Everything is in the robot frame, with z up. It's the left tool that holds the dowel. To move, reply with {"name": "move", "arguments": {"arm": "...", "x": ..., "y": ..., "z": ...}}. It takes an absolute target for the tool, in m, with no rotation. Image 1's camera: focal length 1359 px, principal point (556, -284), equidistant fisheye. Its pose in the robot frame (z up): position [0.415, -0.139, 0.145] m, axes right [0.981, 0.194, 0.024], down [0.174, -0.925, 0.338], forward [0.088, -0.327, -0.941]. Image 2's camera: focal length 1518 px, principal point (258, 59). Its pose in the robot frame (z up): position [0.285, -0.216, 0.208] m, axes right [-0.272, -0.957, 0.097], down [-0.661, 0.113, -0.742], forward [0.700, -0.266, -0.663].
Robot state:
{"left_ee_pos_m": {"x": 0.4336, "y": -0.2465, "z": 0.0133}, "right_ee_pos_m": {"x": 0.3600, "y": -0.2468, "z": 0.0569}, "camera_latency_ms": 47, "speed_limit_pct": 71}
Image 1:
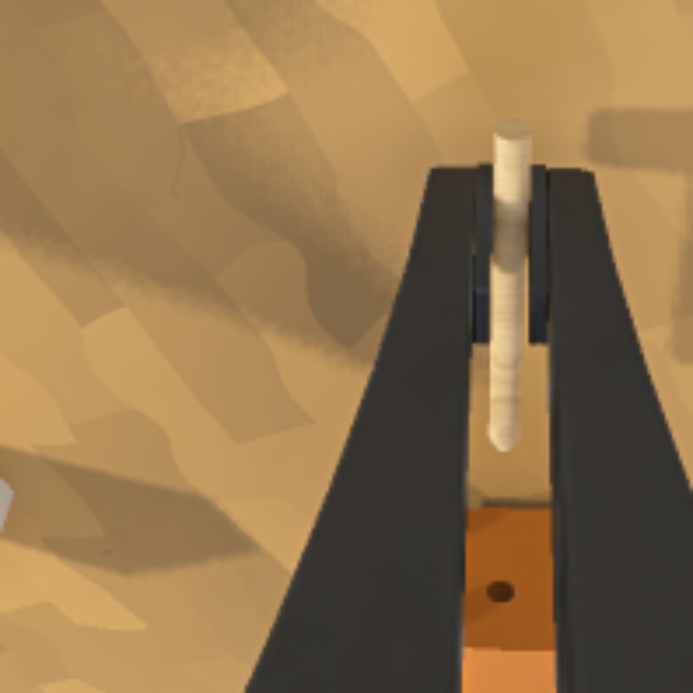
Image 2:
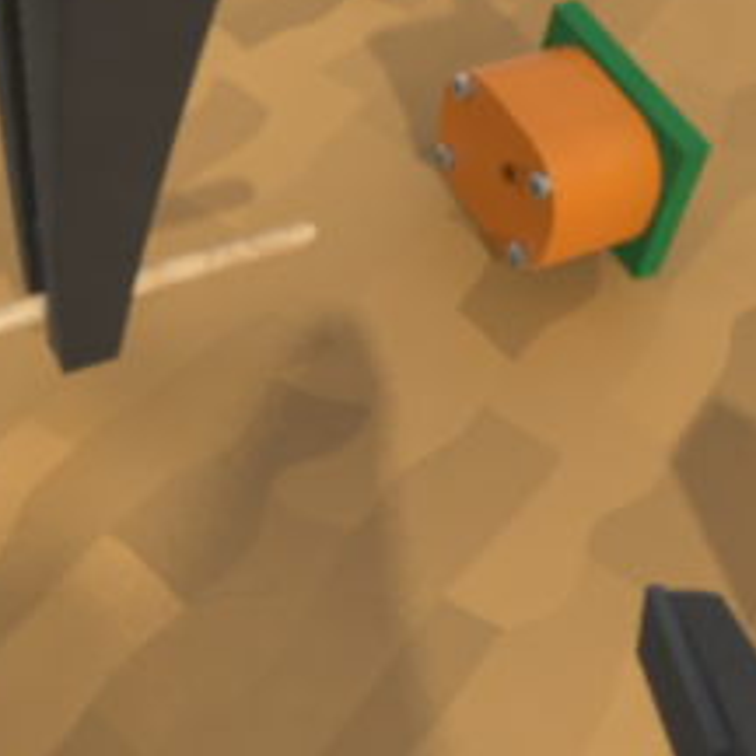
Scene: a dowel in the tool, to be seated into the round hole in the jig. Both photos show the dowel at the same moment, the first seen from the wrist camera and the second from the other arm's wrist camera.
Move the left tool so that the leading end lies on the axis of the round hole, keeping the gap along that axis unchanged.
{"name": "move", "arguments": {"arm": "left", "x": 0.4336, "y": -0.2465, "z": 0.0133}}

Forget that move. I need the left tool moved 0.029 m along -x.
{"name": "move", "arguments": {"arm": "left", "x": 0.4046, "y": -0.2465, "z": 0.0133}}

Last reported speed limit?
71%
